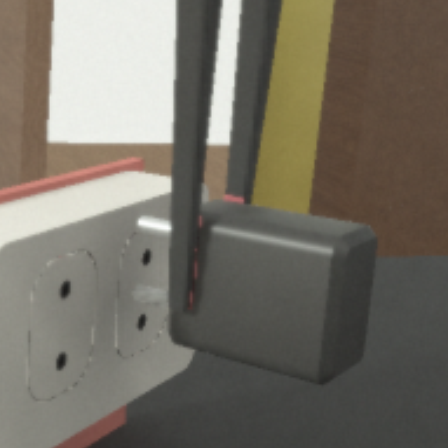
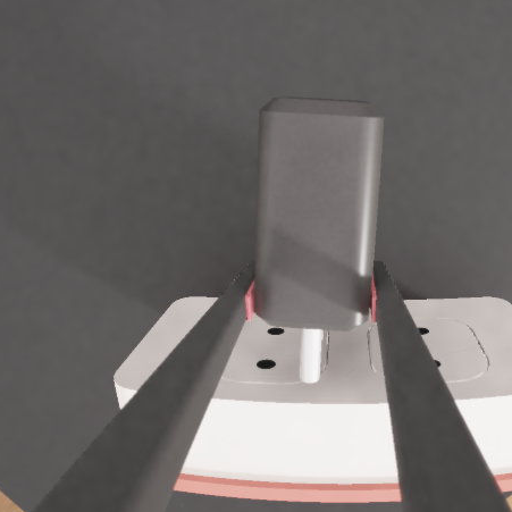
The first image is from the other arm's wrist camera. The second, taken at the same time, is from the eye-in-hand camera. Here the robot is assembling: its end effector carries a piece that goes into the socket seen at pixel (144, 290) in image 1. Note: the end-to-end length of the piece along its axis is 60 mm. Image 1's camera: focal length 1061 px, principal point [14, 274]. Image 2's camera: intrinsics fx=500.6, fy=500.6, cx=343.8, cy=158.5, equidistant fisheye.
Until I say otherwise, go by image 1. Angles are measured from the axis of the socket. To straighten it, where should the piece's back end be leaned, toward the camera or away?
It should be leaned away from the camera.
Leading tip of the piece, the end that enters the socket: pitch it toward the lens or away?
Toward the lens
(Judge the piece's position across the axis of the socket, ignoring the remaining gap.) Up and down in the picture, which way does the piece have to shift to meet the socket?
Down
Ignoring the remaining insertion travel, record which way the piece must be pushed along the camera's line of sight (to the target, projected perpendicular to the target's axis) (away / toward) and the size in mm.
Away, 15 mm
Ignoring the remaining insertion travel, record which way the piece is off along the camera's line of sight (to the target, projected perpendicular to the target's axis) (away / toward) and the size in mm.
Toward, 15 mm
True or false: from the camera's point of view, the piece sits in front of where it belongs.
True
